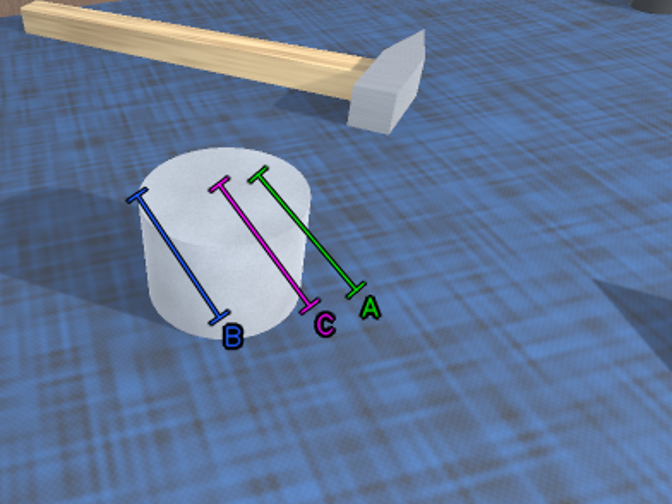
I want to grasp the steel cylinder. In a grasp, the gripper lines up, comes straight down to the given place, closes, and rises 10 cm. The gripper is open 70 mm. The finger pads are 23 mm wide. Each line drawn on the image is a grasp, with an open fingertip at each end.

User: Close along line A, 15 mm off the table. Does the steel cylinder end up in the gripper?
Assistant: No
